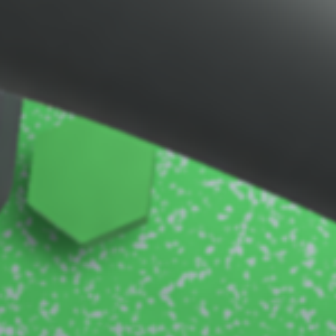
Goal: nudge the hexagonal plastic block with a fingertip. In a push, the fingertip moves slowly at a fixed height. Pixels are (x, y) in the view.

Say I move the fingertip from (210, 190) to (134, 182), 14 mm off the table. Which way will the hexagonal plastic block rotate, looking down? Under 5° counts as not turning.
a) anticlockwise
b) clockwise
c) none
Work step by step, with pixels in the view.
In the view, it goes mostly left.
The center of mass is at (93, 179).
The push's line passes through the center of mass.
Pushing left, through the center of mass, slides it with almost no turn.
Answer: c
